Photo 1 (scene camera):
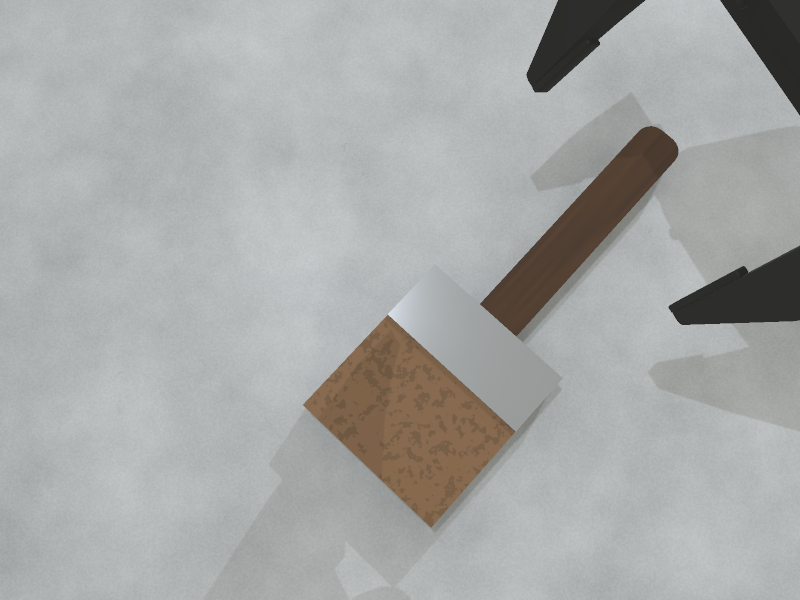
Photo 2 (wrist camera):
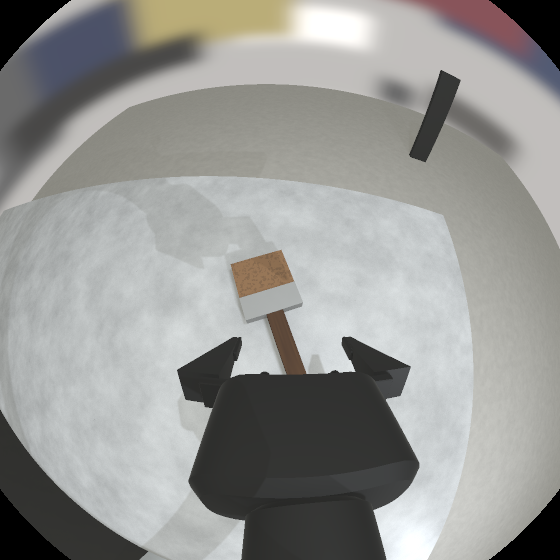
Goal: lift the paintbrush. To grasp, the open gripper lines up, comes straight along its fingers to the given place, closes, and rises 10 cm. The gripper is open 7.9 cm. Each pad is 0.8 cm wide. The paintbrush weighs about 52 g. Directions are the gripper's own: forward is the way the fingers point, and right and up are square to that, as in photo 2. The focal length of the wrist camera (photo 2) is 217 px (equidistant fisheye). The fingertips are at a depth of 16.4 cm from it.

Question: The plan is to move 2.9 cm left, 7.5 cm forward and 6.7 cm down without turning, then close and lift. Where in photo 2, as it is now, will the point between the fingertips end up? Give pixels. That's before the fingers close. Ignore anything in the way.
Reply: (263, 359)

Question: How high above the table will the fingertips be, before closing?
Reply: -4.3 cm

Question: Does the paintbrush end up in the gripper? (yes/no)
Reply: no

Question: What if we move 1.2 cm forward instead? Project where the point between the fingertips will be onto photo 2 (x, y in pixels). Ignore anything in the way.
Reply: (291, 334)

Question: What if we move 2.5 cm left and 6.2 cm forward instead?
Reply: (264, 312)
